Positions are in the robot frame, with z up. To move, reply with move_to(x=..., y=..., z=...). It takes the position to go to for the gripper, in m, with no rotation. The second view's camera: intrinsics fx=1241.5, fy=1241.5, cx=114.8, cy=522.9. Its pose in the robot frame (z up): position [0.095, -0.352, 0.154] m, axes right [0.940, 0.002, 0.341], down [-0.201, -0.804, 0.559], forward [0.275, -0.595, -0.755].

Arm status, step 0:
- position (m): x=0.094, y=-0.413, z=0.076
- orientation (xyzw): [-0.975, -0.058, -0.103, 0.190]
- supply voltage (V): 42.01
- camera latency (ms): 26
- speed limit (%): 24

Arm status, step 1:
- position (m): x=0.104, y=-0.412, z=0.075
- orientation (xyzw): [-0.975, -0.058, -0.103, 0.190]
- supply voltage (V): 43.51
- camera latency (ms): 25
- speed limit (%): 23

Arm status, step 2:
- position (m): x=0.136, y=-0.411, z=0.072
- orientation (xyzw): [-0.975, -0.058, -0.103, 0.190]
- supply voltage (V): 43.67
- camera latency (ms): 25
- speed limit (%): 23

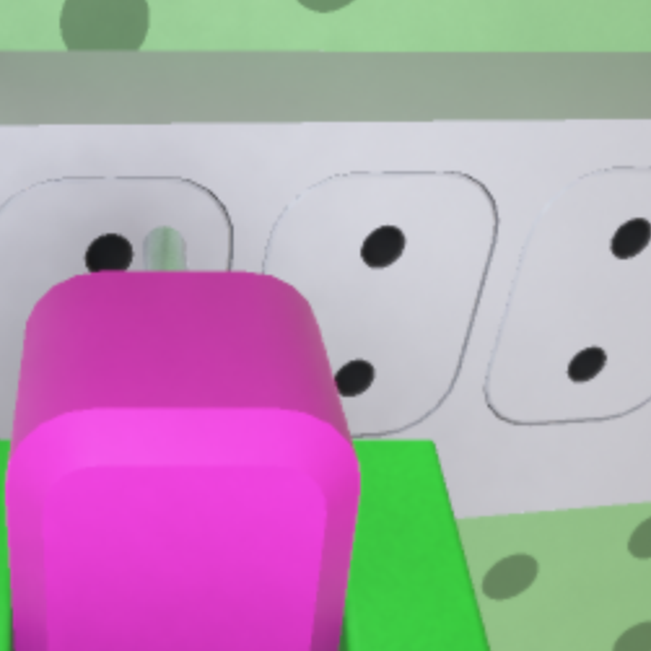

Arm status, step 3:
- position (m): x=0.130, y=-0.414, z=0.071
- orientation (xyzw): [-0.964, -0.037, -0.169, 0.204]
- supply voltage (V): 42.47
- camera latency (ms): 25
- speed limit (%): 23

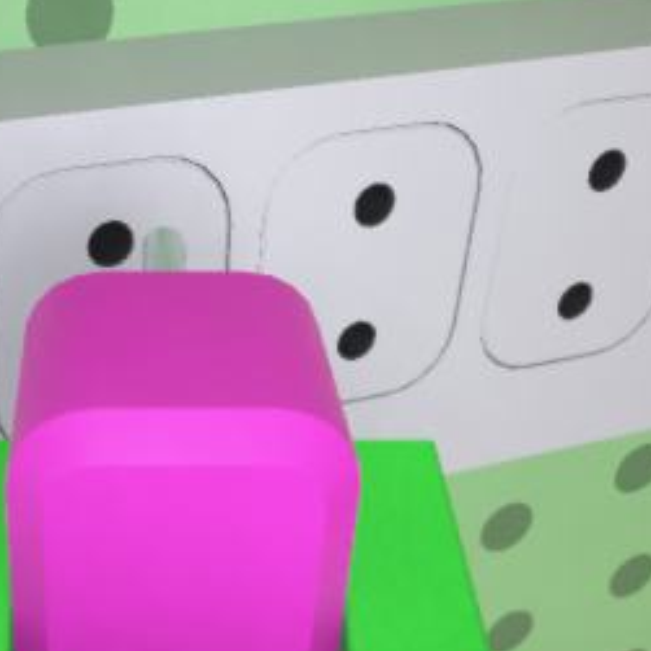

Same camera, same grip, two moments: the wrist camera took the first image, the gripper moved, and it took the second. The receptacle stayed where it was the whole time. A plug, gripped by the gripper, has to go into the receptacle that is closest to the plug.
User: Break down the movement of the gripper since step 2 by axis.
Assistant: x=-0.006, y=-0.003, z=-0.001

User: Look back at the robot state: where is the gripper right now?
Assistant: x=0.130, y=-0.414, z=0.071

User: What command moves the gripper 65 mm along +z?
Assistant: move_to(x=0.130, y=-0.414, z=0.136)

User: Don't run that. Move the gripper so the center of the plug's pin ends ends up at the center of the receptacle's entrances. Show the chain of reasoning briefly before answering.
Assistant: Now at x=0.130, y=-0.414, z=0.071
Move by x=0.001, y=-0.008, z=-0.019
x: 0.130 + 0.001 = 0.131
y: -0.414 - 0.008 = -0.422
z: 0.071 - 0.019 = 0.052
Answer: move_to(x=0.131, y=-0.422, z=0.052)

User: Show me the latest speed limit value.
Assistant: 23%
